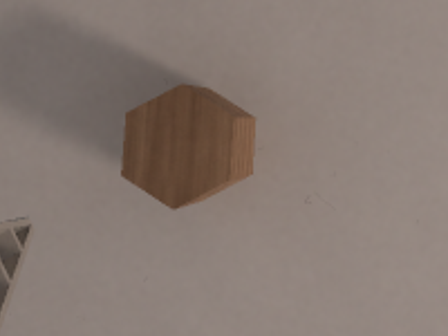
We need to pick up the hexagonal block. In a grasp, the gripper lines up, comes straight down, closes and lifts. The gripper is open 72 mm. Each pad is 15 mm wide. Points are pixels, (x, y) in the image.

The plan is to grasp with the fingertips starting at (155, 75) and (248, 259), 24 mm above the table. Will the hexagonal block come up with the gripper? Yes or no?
Yes
